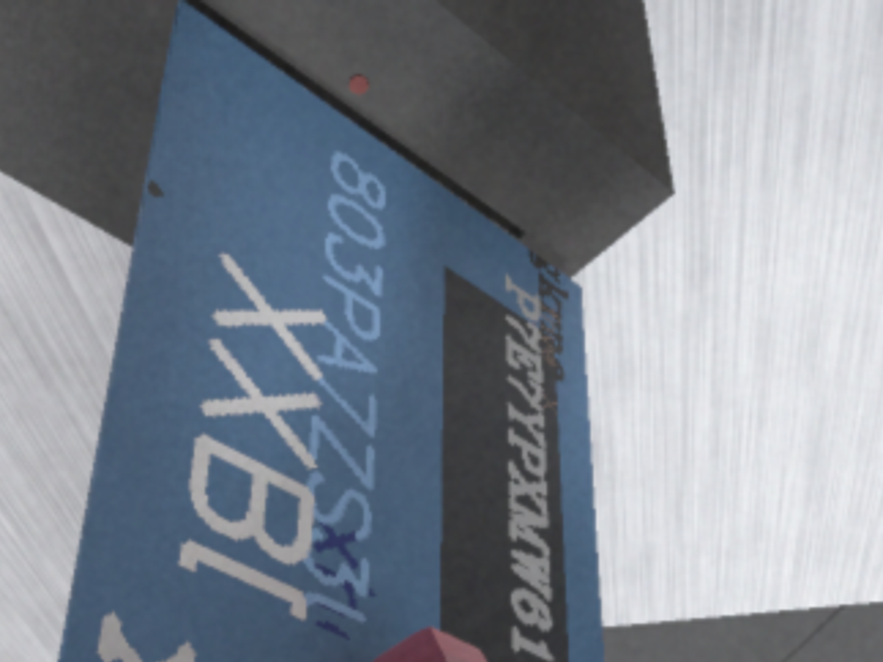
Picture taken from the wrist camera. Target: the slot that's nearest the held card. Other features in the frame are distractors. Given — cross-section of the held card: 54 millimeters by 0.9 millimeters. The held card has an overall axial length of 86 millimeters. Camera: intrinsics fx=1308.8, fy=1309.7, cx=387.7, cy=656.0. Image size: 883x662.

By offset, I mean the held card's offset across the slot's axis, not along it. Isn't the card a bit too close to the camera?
No
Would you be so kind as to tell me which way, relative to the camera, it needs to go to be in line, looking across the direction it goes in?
Toward the camera
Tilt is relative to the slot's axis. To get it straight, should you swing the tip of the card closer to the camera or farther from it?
farther
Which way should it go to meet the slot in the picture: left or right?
Left
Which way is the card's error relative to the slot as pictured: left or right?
Right
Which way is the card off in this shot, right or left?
It's off to the right.
